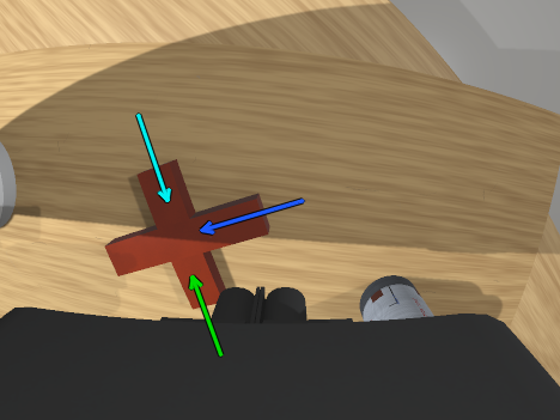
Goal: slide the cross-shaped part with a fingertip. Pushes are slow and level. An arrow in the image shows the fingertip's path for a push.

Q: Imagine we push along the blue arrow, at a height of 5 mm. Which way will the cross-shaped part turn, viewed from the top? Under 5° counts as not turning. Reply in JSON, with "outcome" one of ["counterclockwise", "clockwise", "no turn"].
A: {"outcome": "no turn"}
